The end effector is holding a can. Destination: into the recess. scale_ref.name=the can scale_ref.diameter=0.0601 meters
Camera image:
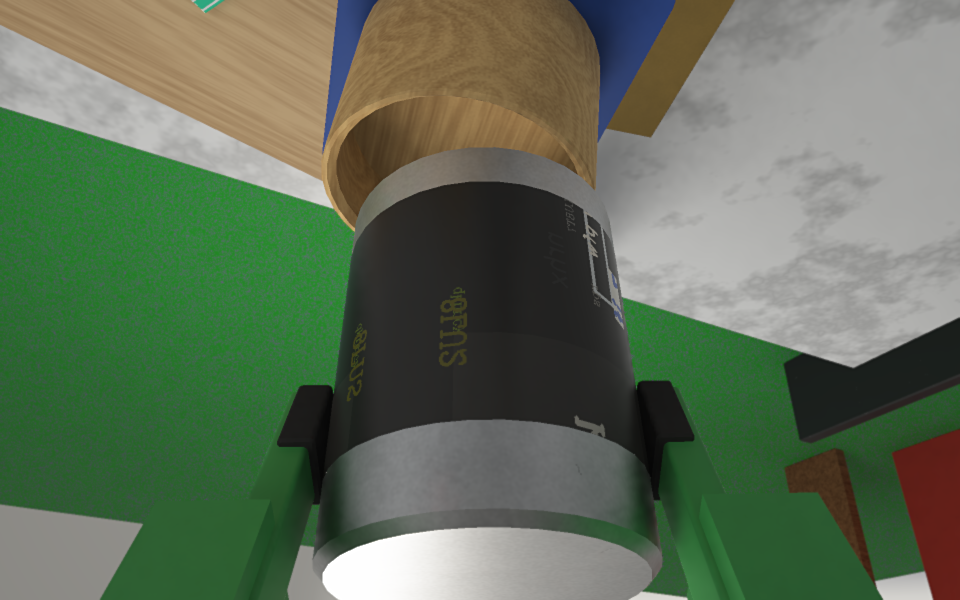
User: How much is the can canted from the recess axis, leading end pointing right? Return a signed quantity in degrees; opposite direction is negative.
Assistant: -7

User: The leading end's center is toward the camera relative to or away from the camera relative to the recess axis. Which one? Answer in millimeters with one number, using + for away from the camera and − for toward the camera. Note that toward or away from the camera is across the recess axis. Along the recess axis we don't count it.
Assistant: -5.4

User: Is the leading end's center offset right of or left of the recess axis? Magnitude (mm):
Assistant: right, 7.9 mm

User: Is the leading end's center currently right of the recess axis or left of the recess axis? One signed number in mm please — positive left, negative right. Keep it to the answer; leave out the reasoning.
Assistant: -7.9

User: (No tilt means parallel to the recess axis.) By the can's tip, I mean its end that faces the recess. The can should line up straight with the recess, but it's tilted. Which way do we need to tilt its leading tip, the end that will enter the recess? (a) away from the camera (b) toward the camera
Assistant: b

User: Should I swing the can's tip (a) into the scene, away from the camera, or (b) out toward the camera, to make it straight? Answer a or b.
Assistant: b
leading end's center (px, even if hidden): (482, 238)
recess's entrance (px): (456, 197)
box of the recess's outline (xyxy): [334, 102, 580, 270]
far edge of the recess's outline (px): (447, 267)
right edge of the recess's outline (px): (577, 217)
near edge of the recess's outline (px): (469, 104)
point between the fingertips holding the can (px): (485, 413)
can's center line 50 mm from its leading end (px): (485, 427)
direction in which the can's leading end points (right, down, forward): [-0.01, -0.80, 0.60]
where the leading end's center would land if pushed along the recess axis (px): (489, 188)
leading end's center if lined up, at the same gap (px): (448, 246)
